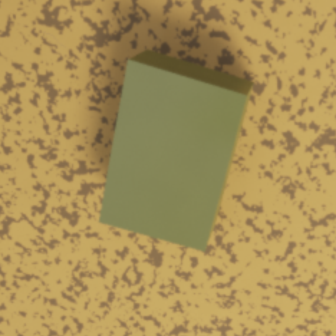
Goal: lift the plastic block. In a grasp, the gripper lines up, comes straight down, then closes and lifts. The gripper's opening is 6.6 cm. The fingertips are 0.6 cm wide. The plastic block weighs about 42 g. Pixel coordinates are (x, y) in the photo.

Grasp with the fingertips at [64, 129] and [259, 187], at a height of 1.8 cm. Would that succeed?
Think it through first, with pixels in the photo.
Way in: clear.
The fingers overlap it by 0.4 cm from their tips.
Width at the pads: 3.6 cm
Once gripped, the pads press on it head-on.
Weight: about 42 g
Center of mass: [176, 151], 0.1 cm horizontally from the middle of where it's gripped
The pads can hold that.
Answer: Yes.
